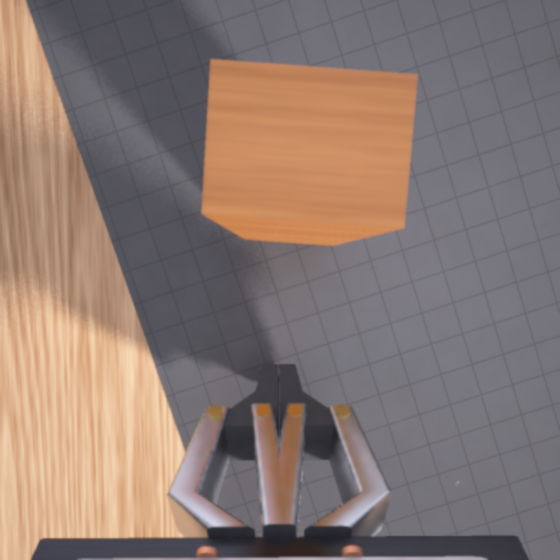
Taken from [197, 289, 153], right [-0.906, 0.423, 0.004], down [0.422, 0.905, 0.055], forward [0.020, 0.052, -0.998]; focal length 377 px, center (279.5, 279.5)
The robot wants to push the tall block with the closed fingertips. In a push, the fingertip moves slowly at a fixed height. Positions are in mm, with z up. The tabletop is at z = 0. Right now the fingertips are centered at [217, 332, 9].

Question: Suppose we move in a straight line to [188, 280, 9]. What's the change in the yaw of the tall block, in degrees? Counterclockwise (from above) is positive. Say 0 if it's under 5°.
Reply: 0

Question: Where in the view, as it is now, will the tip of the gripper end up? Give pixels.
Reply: [290, 226]

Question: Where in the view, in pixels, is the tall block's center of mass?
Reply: [296, 190]
